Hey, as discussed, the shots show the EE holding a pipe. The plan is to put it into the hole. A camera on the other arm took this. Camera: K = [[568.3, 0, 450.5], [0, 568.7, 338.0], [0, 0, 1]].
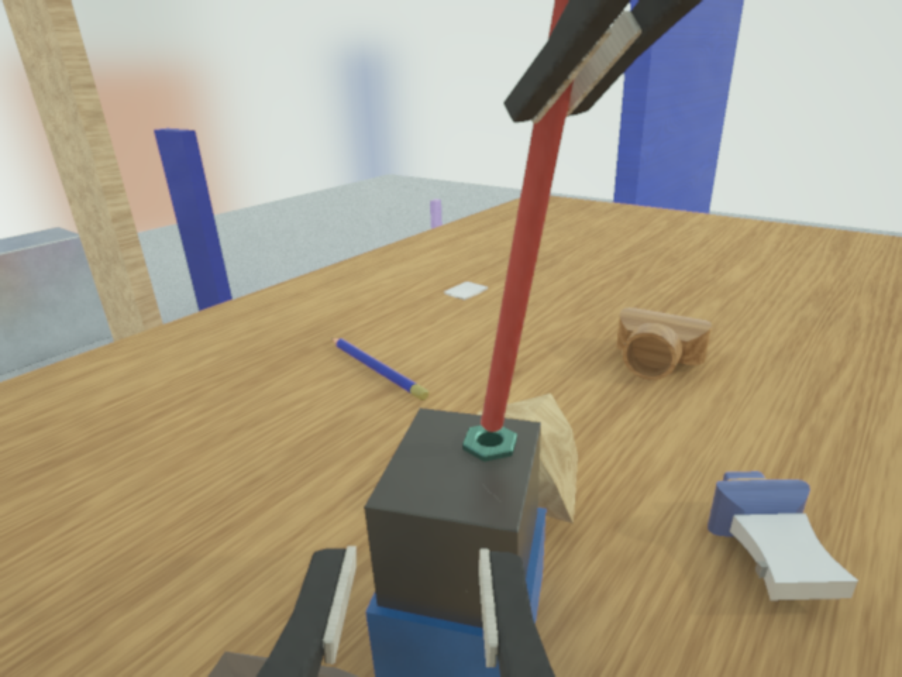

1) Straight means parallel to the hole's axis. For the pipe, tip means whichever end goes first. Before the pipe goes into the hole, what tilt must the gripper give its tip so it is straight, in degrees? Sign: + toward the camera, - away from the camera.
+8°
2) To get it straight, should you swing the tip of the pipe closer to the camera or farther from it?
closer
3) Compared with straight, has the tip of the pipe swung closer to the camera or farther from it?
farther
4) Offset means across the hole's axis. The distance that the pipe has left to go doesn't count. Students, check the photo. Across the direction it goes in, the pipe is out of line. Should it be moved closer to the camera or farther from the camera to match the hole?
Farther
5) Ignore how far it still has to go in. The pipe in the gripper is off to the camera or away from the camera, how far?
To the camera, 2.4 mm.
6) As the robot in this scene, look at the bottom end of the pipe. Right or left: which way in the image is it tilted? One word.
left
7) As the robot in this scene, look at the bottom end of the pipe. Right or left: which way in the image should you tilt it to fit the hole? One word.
right
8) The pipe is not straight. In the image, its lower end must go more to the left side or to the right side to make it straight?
right
